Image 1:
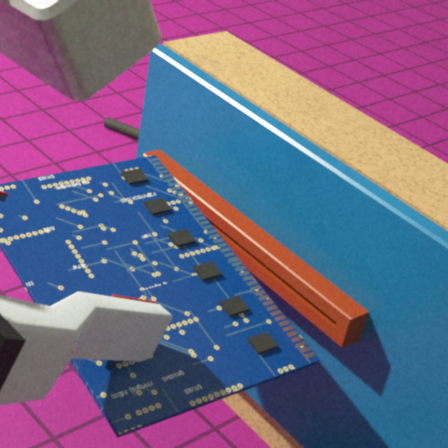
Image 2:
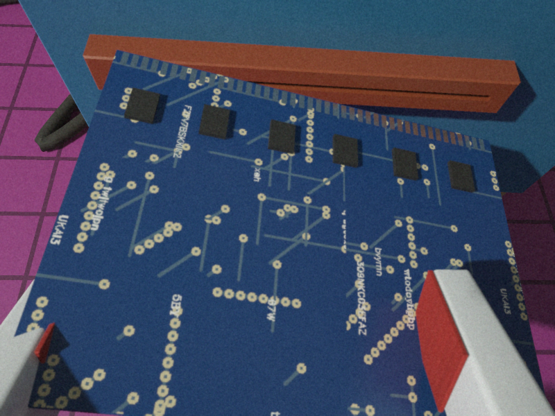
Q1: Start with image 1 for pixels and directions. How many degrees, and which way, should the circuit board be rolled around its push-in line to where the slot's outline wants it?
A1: 12° counterclockwise.

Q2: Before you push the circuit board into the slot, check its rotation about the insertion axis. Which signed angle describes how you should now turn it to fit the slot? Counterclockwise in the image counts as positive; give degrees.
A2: +12°

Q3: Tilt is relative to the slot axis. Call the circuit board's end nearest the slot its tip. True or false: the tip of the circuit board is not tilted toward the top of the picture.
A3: True

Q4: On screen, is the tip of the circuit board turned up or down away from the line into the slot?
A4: down

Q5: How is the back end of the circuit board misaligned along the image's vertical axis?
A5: Tilted up

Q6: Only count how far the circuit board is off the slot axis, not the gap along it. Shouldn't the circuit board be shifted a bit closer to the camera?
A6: No

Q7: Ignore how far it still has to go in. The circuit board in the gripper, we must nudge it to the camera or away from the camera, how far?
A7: Away from the camera, 2.8 mm.

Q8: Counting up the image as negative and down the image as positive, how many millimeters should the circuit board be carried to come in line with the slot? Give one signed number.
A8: -2.4 mm

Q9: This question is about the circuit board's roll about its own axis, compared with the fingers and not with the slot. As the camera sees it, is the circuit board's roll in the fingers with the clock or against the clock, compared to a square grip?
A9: with the clock

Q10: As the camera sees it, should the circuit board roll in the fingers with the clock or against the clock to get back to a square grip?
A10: against the clock
